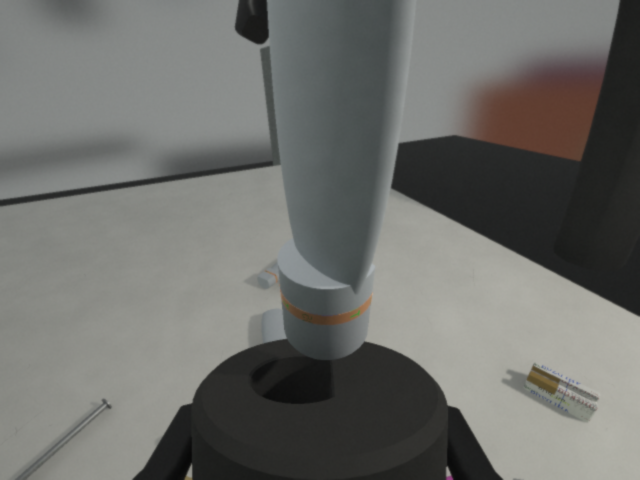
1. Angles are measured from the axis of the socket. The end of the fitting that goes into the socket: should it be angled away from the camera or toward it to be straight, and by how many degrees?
Toward the camera, 31°
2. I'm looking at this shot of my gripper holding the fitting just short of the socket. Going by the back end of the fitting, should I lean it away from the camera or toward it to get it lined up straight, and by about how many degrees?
Away from the camera, 31°
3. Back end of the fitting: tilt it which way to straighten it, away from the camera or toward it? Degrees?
Away from the camera, 31°
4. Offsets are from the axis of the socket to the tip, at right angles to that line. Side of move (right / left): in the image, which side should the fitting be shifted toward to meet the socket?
Left
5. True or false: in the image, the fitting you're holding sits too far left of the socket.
False
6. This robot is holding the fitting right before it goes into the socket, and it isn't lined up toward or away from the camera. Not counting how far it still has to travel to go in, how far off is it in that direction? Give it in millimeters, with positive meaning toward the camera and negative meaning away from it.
-4.0 mm
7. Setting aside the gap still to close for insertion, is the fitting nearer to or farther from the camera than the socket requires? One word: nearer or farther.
farther
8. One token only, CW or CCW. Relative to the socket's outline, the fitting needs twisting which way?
CW
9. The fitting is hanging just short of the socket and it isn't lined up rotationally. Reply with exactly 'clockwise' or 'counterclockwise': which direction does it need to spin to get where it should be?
clockwise
